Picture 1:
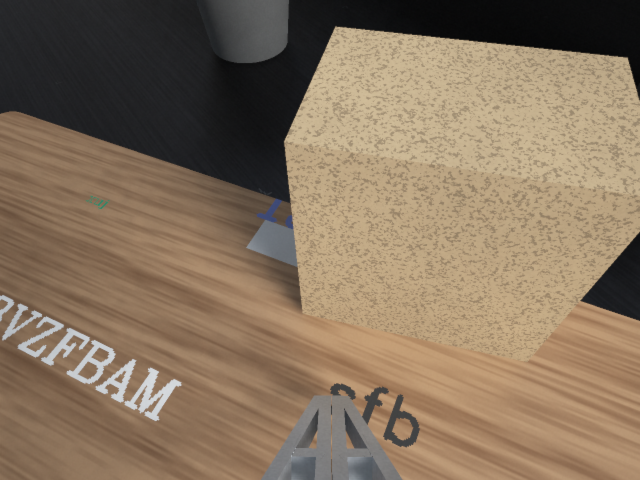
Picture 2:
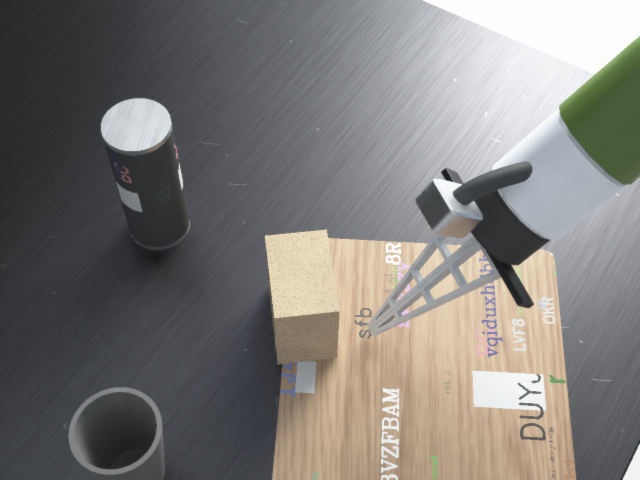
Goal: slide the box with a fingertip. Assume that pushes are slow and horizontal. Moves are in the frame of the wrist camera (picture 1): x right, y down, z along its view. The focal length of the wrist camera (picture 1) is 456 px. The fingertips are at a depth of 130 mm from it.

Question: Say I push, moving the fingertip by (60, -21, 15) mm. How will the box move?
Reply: It slides, and turns counterclockwise by about 15° (seen from above).

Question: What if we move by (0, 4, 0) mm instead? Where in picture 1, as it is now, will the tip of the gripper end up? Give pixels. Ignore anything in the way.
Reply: (331, 419)

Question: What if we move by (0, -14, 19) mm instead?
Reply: (329, 341)

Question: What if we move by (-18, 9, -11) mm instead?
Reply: (261, 452)
